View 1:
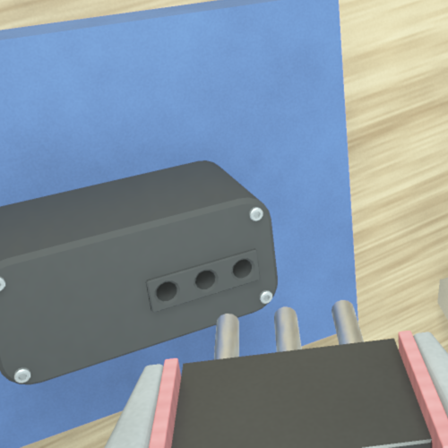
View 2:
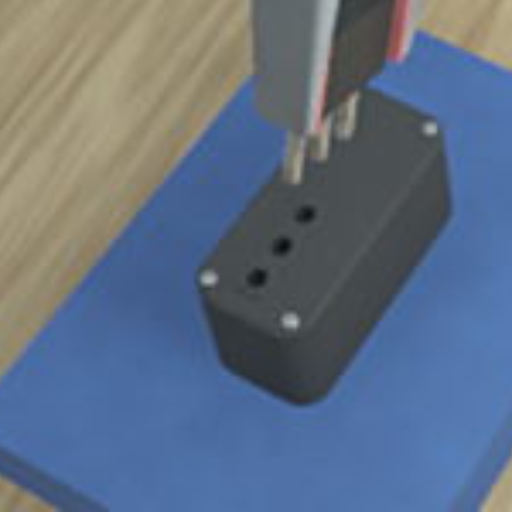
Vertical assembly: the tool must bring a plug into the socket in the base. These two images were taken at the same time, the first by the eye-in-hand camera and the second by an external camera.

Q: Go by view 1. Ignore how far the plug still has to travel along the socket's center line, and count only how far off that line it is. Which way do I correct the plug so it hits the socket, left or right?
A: right
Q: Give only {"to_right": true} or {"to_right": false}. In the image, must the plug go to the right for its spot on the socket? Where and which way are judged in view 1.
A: {"to_right": true}
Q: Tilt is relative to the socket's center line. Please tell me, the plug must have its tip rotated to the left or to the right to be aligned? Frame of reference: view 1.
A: To the left.
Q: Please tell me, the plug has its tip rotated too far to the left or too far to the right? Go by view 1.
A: Too far to the right.
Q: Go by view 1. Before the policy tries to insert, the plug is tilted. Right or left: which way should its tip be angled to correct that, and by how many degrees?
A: Left, 21.1 degrees
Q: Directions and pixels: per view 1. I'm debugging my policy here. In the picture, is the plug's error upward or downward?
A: Upward
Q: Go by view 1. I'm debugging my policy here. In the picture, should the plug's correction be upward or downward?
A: Downward
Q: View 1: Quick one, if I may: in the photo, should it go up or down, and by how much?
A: Down, 22 mm
